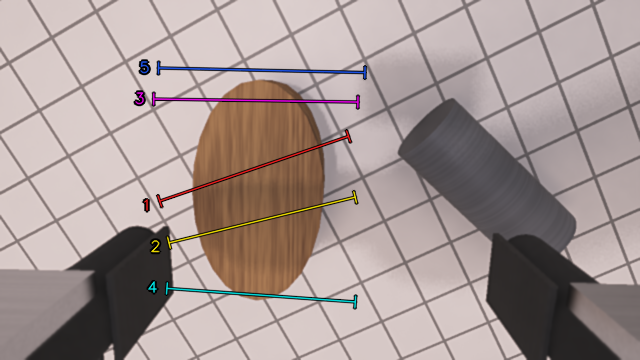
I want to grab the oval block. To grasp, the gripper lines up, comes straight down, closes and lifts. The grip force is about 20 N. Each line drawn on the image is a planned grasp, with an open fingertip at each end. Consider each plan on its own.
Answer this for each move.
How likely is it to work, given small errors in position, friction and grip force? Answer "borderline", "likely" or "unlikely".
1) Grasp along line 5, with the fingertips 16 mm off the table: unlikely
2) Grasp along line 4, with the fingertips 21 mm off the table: unlikely
